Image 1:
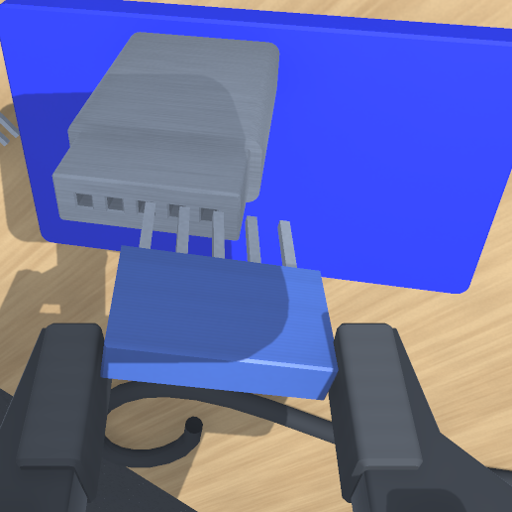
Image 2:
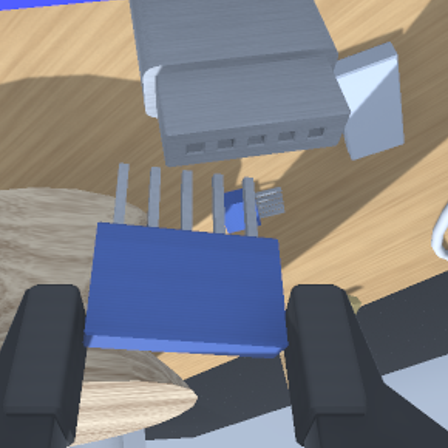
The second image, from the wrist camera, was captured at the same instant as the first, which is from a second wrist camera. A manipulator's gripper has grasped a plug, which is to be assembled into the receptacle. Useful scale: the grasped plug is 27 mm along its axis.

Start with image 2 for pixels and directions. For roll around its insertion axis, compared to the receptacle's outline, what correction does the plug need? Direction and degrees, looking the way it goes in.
Counterclockwise 10°
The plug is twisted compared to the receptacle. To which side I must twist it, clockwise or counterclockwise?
Counterclockwise
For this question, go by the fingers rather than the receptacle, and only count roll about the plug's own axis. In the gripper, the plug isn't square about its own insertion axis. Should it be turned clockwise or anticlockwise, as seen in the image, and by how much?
anticlockwise, 11°
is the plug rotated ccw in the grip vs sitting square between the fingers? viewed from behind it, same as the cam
no
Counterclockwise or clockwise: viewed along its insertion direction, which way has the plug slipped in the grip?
It has slipped clockwise in the grip.
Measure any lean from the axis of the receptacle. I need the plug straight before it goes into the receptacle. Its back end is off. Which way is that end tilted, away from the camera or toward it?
Toward the camera.
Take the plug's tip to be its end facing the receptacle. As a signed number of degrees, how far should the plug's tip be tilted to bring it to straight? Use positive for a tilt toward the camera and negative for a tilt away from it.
+2°
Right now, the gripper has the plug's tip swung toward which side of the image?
Right
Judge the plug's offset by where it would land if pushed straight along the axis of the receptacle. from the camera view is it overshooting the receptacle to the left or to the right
to the left
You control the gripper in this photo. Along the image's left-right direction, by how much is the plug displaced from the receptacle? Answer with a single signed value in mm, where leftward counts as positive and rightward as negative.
+12.3 mm
